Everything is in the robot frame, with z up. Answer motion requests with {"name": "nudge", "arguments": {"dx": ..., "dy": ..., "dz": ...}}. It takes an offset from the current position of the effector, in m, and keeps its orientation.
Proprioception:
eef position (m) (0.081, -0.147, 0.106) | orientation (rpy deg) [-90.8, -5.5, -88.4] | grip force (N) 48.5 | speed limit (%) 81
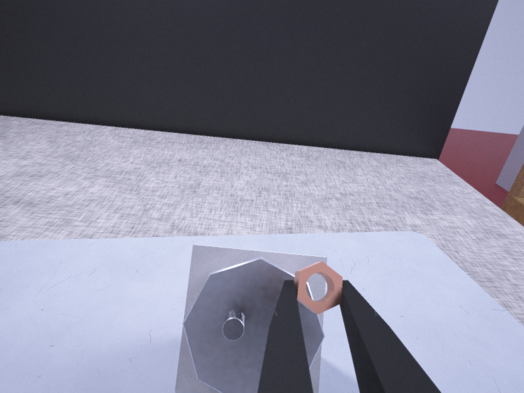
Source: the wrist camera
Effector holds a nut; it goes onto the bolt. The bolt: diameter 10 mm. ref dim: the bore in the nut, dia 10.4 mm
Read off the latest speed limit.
81%
